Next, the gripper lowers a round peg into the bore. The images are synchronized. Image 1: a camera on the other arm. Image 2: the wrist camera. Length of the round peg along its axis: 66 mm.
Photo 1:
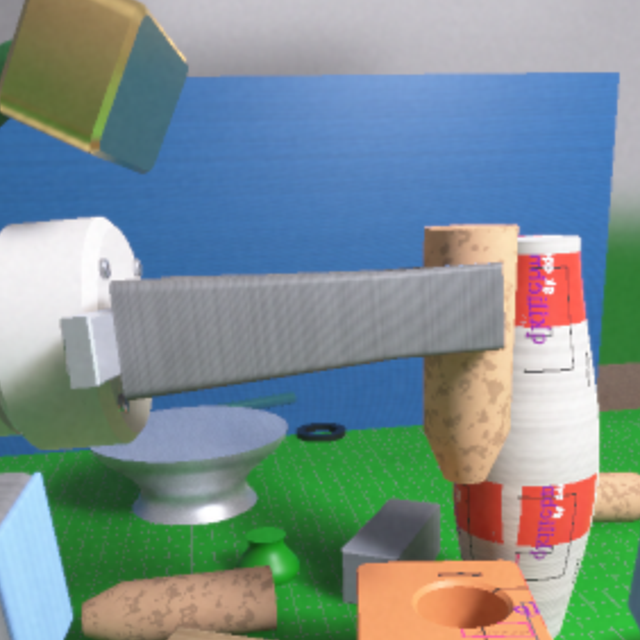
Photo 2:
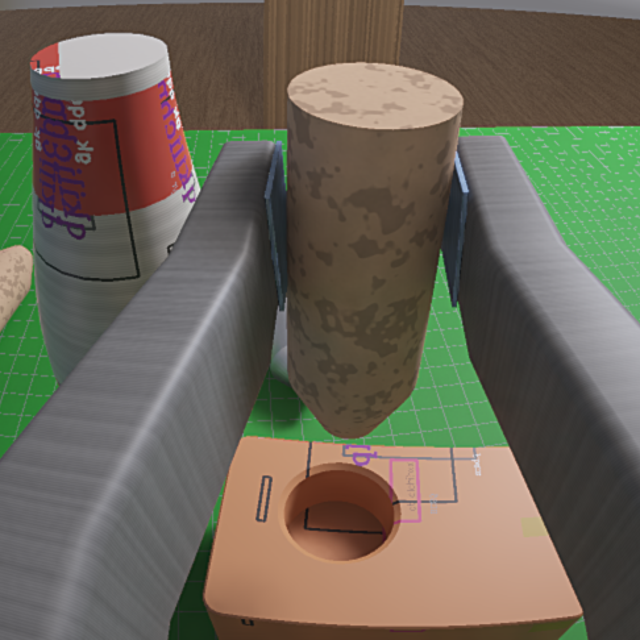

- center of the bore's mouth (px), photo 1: (462, 602)
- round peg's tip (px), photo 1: (464, 476)
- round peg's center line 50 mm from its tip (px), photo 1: (469, 293)
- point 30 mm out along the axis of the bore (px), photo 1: (464, 507)
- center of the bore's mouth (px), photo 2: (339, 510)
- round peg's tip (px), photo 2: (348, 415)
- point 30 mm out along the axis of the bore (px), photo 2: (345, 441)
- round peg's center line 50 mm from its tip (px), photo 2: (367, 197)
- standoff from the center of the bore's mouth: 39.1 mm
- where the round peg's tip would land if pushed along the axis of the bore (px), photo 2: (340, 511)
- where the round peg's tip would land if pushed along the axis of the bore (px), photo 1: (462, 602)
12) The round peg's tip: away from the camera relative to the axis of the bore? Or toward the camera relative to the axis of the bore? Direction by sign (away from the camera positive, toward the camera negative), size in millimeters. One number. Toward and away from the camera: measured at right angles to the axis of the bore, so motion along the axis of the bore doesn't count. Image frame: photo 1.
-0.1
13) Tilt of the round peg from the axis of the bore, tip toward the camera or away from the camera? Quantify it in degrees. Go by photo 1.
0°
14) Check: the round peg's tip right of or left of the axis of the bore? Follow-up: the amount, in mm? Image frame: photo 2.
right, 0.1 mm
